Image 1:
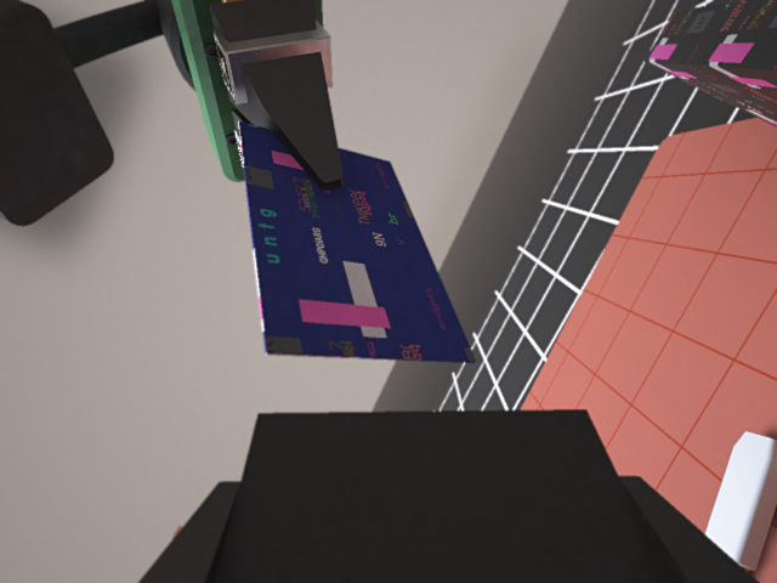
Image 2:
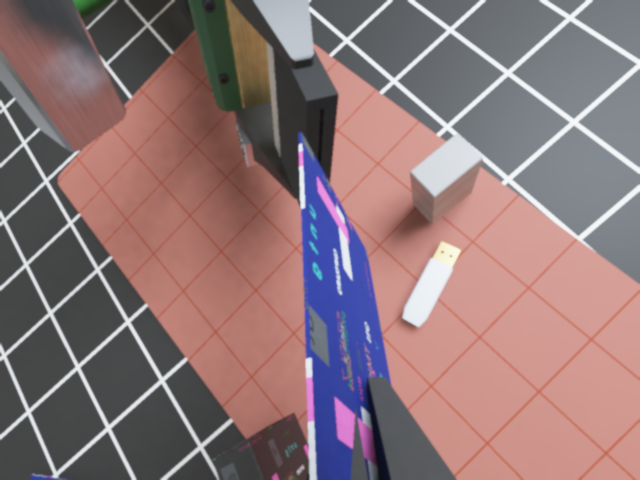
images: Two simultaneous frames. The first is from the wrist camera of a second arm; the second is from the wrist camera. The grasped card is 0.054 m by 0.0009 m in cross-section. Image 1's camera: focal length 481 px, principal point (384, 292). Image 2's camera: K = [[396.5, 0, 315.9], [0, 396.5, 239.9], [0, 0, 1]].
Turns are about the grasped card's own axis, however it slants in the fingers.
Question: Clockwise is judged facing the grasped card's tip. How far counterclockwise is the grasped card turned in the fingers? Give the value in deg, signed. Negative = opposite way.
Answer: -23
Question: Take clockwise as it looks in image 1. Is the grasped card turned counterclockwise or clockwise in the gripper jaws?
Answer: clockwise
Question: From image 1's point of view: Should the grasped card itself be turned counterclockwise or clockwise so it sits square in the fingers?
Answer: counterclockwise
